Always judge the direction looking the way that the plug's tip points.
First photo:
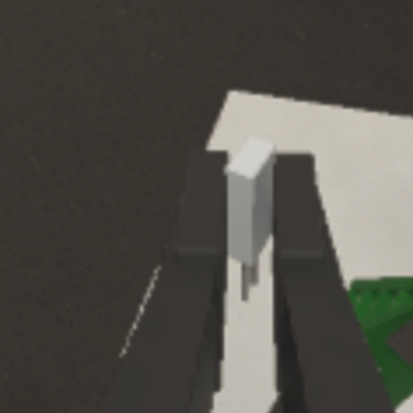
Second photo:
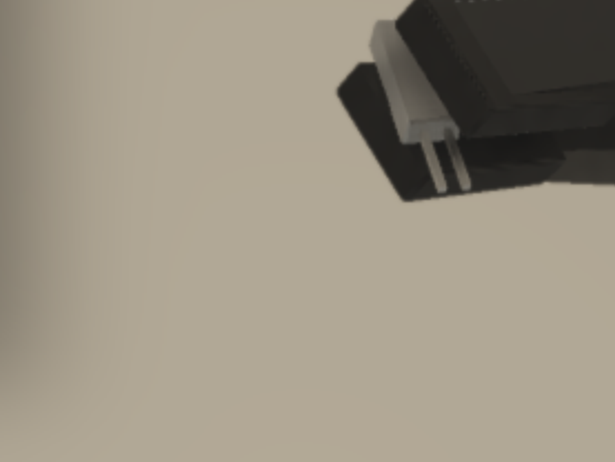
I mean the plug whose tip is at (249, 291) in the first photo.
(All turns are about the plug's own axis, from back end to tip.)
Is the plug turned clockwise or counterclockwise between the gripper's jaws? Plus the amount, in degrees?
25.6° clockwise
